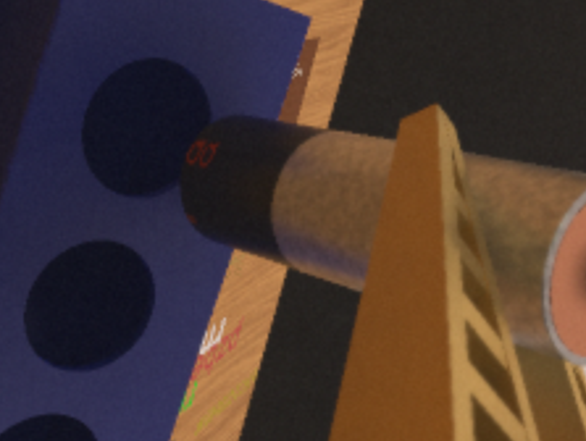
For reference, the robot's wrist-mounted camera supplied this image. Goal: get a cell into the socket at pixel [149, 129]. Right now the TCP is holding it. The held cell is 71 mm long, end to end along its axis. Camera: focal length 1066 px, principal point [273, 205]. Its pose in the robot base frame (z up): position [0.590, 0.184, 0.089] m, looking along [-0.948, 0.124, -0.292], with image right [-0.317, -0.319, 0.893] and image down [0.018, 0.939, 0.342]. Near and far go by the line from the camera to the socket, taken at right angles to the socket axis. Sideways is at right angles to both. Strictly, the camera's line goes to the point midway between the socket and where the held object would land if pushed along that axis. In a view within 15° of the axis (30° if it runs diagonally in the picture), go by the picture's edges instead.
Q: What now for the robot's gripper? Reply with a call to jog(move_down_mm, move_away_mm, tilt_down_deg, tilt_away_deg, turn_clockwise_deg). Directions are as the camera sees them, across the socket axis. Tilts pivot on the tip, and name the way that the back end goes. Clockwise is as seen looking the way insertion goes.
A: jog(-0.8, -11.9, 8, -1, 0)
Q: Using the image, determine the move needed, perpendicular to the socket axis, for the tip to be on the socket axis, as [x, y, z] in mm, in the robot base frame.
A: [9.4, -3.1, -6.7]
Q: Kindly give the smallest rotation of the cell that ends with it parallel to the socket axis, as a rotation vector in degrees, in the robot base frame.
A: [-6, 2, 4]
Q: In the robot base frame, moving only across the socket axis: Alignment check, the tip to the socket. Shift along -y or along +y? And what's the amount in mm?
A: -y, 3.1 mm
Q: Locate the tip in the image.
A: [233, 179]
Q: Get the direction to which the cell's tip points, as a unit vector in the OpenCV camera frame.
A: [-0.61, -0.17, 0.77]
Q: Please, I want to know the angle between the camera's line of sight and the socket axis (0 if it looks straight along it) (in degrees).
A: 30 degrees
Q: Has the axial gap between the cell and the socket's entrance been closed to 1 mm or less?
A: No
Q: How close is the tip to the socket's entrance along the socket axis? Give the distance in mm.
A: 10.6 mm
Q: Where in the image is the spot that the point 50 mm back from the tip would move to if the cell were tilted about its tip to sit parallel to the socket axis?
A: [442, 288]
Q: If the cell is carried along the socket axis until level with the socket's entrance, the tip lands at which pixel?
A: [201, 162]
